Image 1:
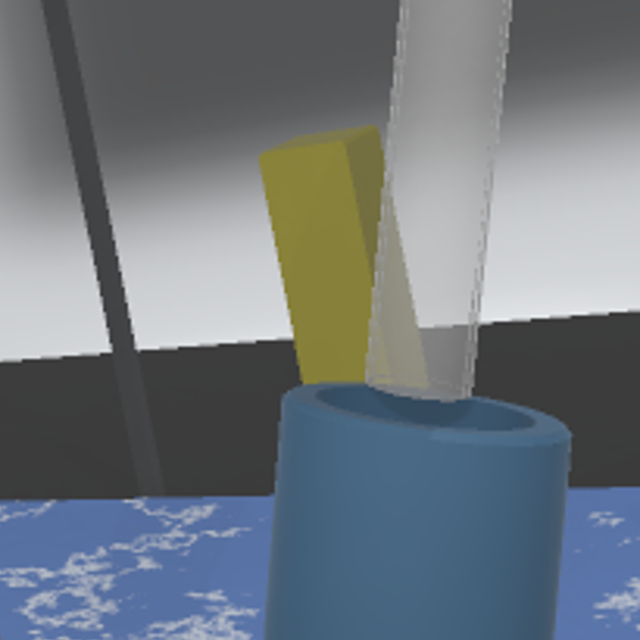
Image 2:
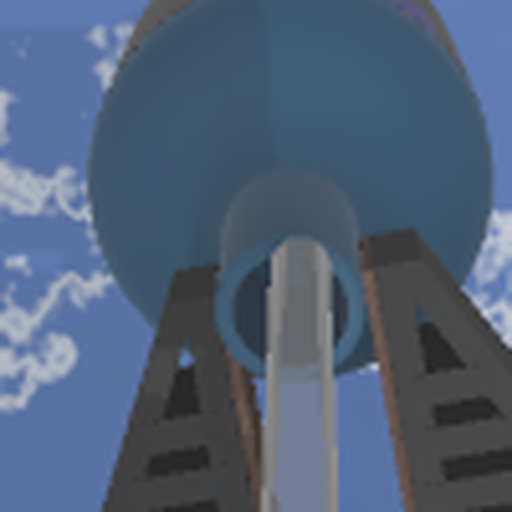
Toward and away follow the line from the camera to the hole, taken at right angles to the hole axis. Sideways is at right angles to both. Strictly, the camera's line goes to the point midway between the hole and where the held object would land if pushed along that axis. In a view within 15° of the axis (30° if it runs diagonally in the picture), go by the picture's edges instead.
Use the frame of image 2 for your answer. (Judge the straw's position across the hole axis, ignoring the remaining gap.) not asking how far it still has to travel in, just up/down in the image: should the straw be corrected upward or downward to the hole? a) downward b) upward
a
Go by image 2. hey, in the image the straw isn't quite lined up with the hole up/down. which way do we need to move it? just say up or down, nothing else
down
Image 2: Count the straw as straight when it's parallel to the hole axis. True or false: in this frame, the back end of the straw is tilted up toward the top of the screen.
False
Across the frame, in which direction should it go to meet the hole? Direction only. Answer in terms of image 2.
left
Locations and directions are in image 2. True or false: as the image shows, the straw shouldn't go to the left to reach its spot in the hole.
False
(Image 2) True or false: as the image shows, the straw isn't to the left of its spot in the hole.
True
